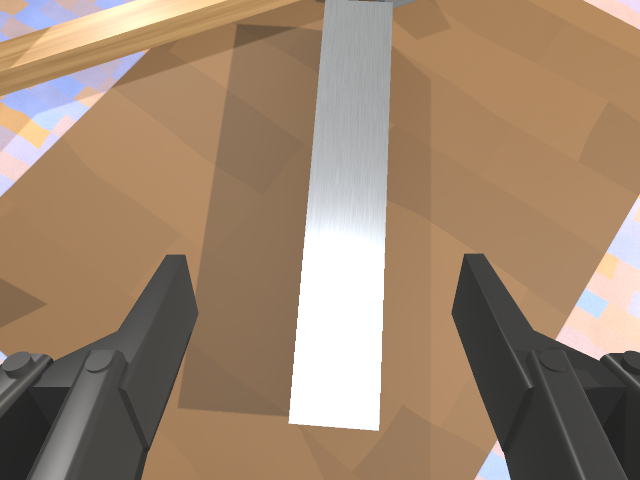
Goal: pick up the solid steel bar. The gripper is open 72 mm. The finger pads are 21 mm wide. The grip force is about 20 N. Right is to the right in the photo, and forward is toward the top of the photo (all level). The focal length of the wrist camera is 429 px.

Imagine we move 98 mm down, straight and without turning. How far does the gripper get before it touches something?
About 88 mm

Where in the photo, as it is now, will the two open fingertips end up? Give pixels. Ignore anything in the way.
[251, 321] and [397, 321]

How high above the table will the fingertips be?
-3 mm

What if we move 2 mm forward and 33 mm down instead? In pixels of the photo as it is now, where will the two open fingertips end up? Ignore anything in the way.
[221, 296] and [428, 295]

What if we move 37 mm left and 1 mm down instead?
[60, 286] and [321, 285]
